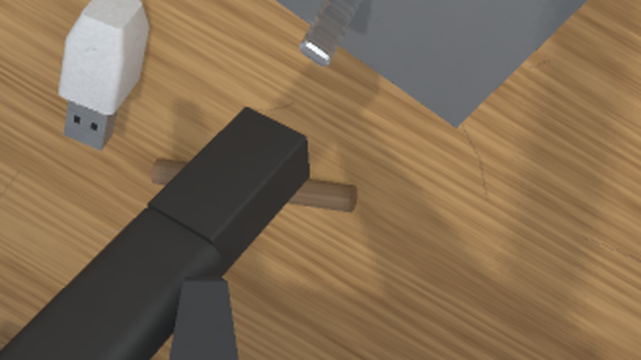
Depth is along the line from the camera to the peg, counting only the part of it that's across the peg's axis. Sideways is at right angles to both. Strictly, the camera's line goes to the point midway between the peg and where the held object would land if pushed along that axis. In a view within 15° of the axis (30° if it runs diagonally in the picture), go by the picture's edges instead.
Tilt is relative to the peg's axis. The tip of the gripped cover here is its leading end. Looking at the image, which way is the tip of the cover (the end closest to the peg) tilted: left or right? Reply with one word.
right

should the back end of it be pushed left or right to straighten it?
right

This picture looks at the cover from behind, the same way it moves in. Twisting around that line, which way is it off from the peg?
Counterclockwise.

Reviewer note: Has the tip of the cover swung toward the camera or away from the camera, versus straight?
The tip has swung 11° toward the camera.

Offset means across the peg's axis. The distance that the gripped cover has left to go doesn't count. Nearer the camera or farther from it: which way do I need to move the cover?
Nearer the camera.

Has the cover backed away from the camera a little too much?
Yes

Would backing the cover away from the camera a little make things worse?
Yes
